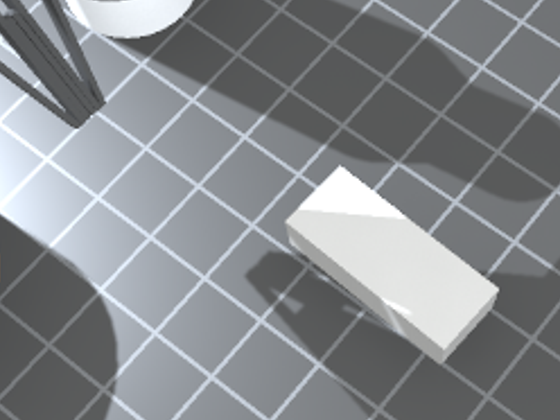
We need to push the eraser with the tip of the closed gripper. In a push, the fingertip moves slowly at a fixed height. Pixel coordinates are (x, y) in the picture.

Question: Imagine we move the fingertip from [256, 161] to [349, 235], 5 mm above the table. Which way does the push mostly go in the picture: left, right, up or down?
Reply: right

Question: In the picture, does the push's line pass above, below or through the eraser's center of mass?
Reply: Through it

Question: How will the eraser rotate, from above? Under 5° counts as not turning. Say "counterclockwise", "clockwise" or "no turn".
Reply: no turn
